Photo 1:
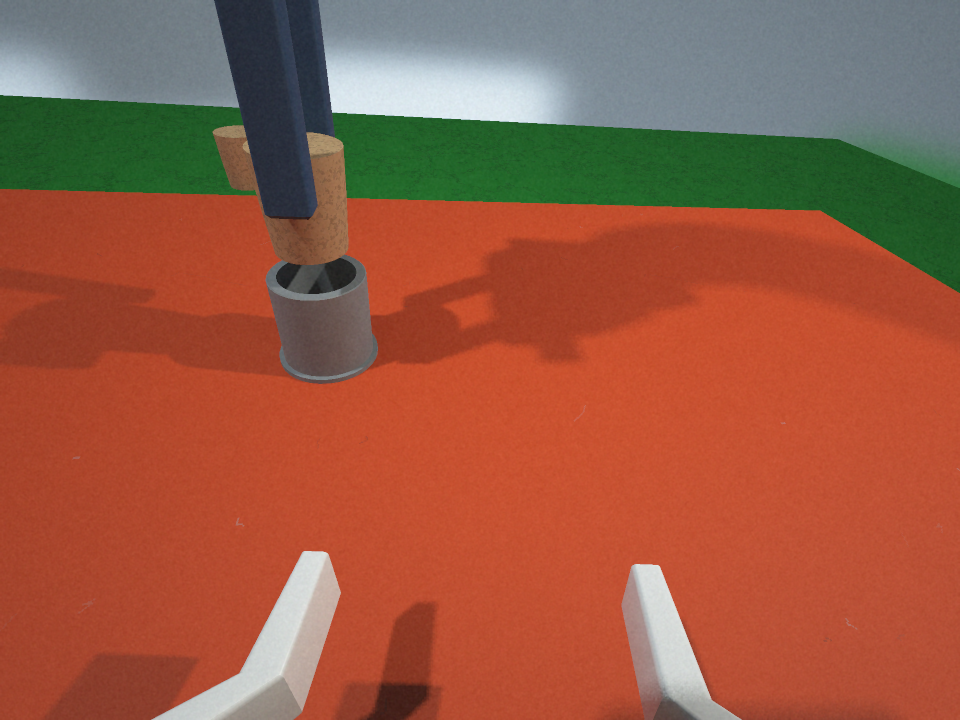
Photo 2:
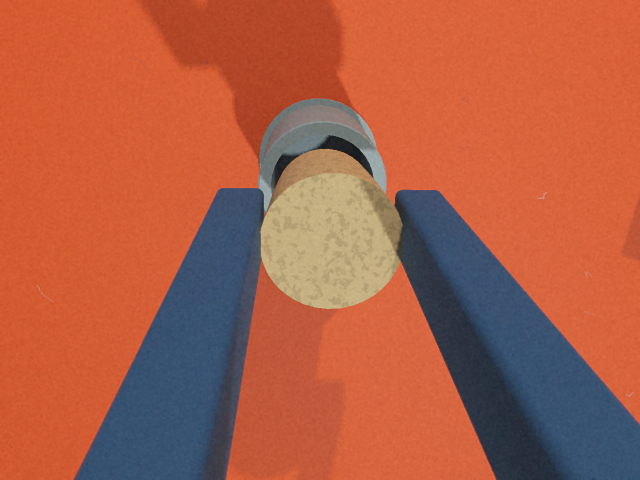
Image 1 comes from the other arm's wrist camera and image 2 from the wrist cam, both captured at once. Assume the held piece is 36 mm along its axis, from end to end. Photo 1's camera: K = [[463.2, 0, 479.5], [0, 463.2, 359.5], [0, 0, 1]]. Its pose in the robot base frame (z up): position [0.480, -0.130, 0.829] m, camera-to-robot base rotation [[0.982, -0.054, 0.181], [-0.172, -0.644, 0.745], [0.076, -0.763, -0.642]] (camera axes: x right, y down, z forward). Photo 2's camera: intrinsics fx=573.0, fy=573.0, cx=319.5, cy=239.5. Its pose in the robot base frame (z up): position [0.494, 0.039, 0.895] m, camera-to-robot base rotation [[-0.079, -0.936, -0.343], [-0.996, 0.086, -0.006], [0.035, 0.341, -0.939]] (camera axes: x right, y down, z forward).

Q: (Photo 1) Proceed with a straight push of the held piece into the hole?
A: Yes. It's lined up and straight, so slide it straight in.
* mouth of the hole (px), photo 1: (317, 273)
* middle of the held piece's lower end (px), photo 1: (312, 247)
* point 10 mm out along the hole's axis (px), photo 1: (313, 249)
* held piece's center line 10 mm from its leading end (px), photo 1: (307, 222)
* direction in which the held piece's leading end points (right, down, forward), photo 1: [-0.07, 0.76, 0.64]
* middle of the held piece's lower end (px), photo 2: (324, 197)
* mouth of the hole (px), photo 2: (322, 186)
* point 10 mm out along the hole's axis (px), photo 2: (324, 195)
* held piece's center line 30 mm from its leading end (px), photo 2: (330, 234)
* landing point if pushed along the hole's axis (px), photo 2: (322, 186)
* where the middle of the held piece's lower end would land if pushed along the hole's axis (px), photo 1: (316, 273)

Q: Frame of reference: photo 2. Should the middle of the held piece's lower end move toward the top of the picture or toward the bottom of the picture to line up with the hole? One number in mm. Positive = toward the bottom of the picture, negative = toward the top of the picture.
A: -0.2
